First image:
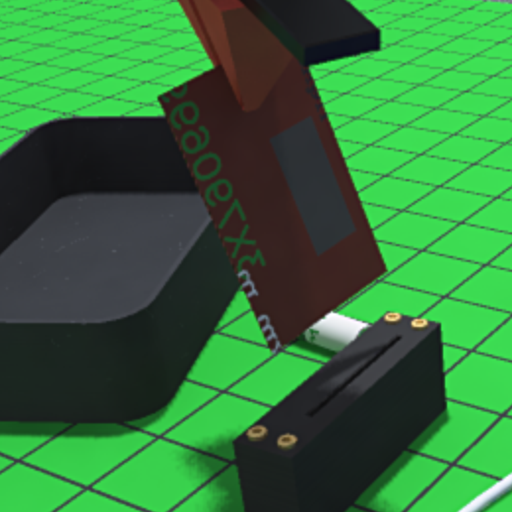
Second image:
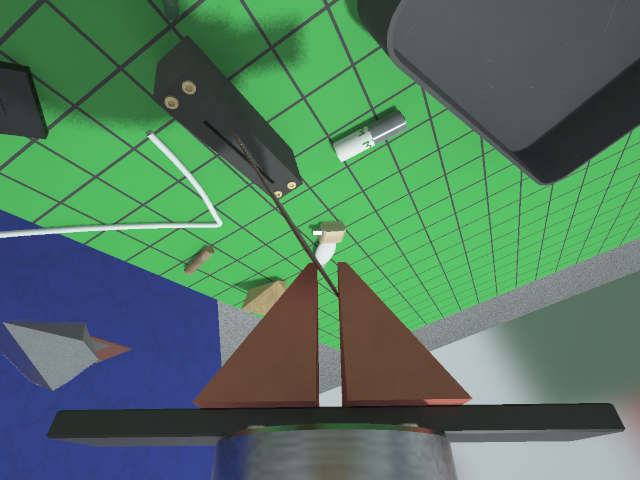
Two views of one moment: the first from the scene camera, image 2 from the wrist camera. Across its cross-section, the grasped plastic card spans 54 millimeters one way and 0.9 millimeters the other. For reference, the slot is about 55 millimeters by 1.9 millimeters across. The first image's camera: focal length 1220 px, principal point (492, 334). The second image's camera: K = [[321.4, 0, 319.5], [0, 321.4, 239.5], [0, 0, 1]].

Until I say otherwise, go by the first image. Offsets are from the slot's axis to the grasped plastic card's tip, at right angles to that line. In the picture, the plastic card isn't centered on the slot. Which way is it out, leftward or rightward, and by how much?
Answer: Leftward, 5.6 mm

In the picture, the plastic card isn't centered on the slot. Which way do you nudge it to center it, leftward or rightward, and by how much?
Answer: Rightward, 5.6 mm

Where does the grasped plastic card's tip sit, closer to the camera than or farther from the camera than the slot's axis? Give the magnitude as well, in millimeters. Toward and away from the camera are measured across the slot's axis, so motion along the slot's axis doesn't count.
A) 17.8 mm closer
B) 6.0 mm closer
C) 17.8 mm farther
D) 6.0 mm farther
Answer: D

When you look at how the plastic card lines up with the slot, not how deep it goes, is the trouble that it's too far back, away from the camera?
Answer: Yes

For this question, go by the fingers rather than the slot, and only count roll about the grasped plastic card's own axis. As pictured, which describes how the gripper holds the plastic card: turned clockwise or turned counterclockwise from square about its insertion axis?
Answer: It's held turned counterclockwise from square.

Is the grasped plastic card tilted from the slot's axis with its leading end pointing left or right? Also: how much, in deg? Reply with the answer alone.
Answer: right, 15 degrees

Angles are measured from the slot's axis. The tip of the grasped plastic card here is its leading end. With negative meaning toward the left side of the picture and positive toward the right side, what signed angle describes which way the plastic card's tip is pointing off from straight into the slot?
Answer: +15°

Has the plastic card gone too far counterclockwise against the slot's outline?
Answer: No

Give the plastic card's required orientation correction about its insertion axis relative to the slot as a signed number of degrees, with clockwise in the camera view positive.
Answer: -12°

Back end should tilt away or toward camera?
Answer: toward

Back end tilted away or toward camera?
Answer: away
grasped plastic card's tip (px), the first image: (332, 311)
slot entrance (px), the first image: (356, 373)
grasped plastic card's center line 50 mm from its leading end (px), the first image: (274, 171)
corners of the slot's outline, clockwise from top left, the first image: (307, 413), (396, 335), (401, 336), (312, 415)
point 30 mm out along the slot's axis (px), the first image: (347, 292)
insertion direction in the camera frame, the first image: [0.04, 0.87, 0.49]
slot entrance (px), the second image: (242, 156)
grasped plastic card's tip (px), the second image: (260, 174)
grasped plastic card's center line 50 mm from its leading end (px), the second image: (296, 230)
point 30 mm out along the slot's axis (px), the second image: (248, 193)
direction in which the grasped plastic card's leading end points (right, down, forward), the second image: [-0.42, -0.59, 0.69]
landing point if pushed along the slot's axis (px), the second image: (255, 149)
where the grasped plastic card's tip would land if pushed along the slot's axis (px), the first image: (338, 366)
